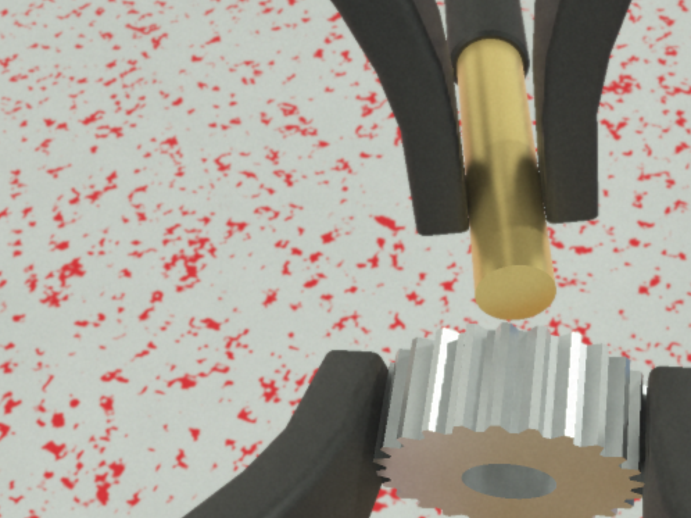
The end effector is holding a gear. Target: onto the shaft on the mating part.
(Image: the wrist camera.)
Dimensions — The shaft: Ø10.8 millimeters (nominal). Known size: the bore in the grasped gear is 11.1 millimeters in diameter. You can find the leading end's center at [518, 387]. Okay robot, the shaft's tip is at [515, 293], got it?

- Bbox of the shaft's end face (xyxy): [474, 265, 556, 320]
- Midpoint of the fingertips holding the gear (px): [516, 411]

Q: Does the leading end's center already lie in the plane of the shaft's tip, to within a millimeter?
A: No
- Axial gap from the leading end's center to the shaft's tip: 14.4 mm
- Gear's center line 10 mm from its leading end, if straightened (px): [525, 455]

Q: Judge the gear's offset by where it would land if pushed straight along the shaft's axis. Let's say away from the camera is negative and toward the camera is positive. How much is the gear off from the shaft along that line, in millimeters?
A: -1.1 mm

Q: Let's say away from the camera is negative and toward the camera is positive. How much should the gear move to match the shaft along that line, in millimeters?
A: +1.1 mm

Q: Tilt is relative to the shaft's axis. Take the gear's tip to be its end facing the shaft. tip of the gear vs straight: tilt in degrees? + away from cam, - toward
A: -10°

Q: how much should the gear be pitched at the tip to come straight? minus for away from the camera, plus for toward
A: -10°
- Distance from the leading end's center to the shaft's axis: 1.5 mm
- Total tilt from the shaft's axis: 15°
